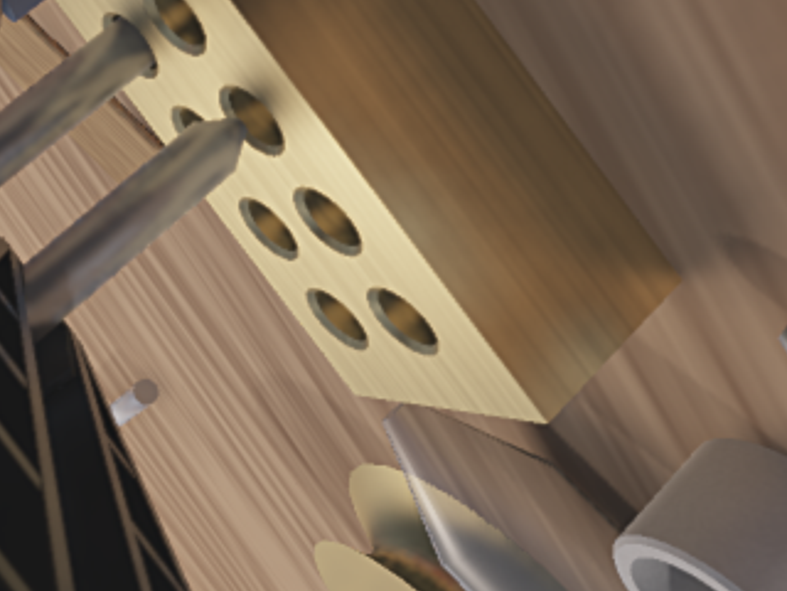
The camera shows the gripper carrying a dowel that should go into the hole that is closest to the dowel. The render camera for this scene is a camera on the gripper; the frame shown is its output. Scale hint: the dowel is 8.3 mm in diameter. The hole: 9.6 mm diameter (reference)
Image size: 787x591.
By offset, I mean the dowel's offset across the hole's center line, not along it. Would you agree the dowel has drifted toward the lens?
No
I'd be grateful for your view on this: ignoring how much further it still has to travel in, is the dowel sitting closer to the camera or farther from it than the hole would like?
farther
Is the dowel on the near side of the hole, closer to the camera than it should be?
No
